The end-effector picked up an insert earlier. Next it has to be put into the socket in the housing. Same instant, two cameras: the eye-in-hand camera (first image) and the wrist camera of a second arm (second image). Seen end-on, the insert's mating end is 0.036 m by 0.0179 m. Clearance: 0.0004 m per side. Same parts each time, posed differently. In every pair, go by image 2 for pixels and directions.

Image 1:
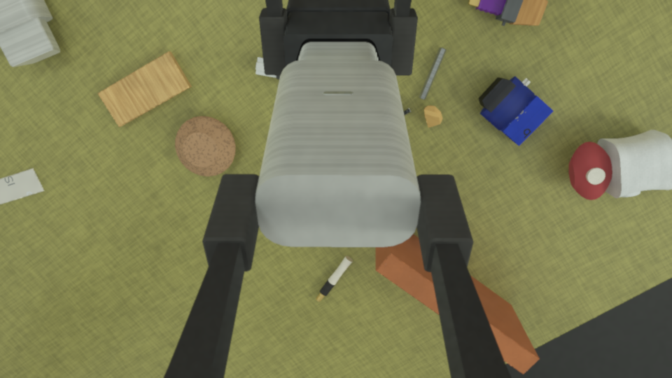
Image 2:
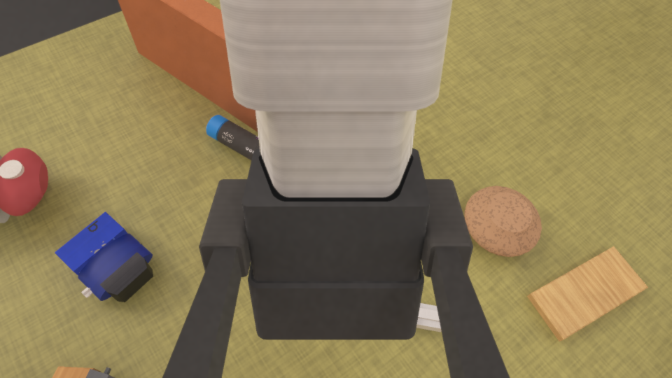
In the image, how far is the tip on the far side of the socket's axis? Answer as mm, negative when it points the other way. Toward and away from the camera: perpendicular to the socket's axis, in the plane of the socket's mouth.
+0.4
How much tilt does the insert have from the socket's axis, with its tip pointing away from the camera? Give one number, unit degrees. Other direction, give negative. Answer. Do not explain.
0
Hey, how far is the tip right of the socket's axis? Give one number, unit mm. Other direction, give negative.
0.0
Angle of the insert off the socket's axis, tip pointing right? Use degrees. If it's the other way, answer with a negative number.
0
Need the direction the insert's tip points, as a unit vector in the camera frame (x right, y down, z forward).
[0.00, 0.78, 0.62]

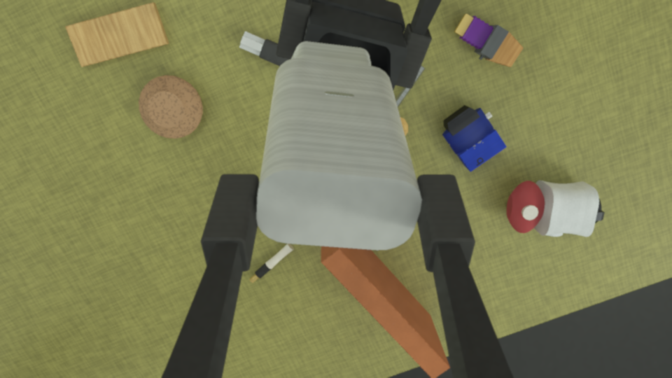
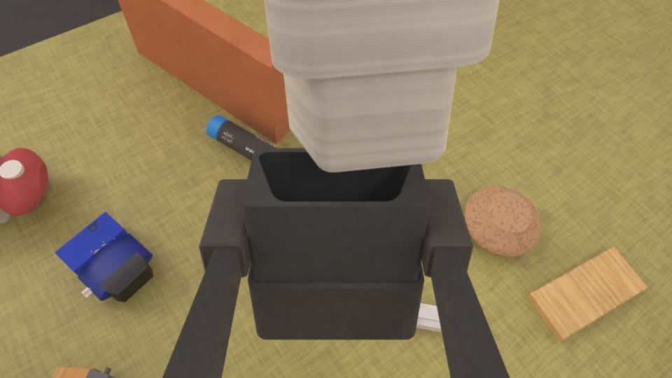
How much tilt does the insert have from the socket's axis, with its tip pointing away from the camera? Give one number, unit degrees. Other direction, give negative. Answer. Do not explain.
+2
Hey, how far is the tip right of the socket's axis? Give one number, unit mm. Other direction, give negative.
+8.4
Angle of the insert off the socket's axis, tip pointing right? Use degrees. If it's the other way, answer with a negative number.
+2
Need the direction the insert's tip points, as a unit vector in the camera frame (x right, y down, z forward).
[0.03, 0.76, 0.65]

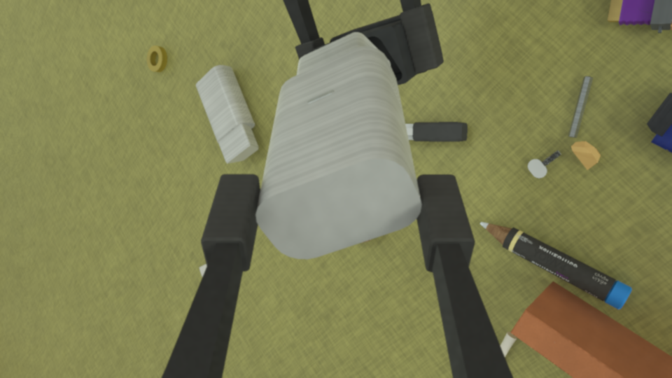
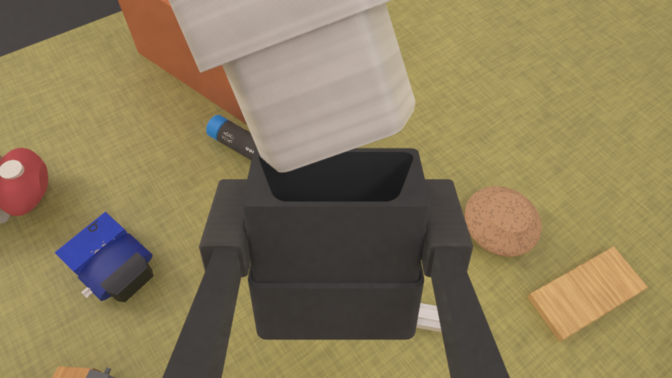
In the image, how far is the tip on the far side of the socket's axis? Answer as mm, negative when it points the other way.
-4.0
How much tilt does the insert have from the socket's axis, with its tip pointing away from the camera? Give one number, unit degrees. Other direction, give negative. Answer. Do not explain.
-20
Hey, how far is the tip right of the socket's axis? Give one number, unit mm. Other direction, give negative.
+0.7
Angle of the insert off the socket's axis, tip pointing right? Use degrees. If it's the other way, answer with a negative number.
+20
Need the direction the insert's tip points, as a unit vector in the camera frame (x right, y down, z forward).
[0.34, 0.89, 0.30]

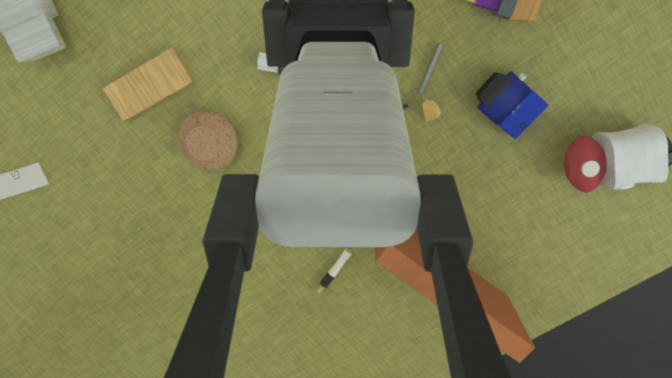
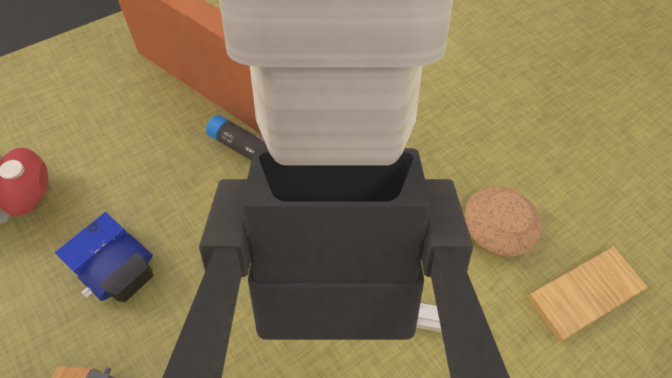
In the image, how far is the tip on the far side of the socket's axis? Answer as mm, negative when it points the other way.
0.0
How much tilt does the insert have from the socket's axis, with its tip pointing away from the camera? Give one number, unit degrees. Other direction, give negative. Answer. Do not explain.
0
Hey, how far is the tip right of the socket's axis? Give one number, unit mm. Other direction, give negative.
0.0
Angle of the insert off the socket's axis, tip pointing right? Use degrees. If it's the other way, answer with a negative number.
0
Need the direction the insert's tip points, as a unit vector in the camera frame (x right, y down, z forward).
[0.00, 0.78, 0.62]

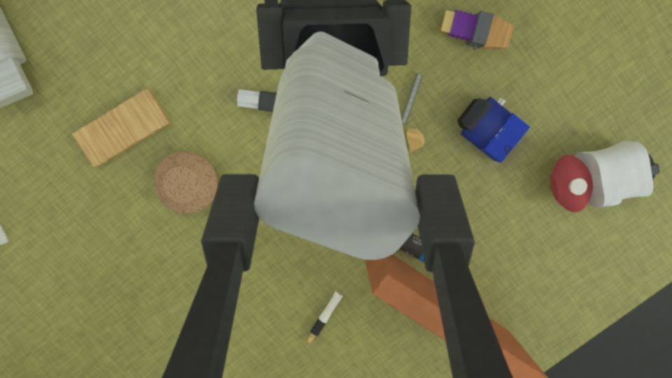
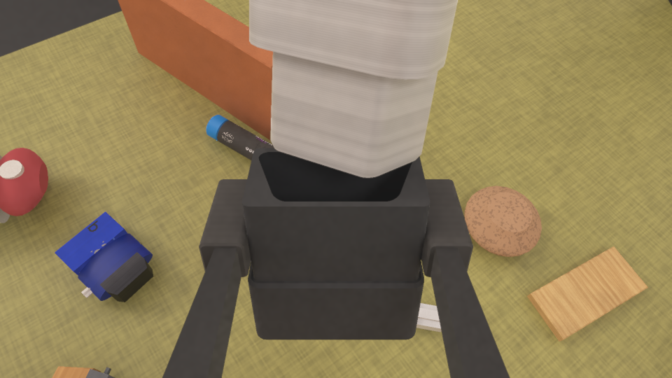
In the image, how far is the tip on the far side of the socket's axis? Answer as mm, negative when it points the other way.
+4.3
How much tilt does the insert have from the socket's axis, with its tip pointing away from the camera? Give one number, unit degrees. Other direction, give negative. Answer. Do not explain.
-9
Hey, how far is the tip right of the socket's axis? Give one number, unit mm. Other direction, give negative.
0.0
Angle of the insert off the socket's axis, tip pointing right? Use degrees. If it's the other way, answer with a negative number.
-5
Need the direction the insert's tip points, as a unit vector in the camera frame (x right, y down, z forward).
[-0.09, 0.86, 0.50]
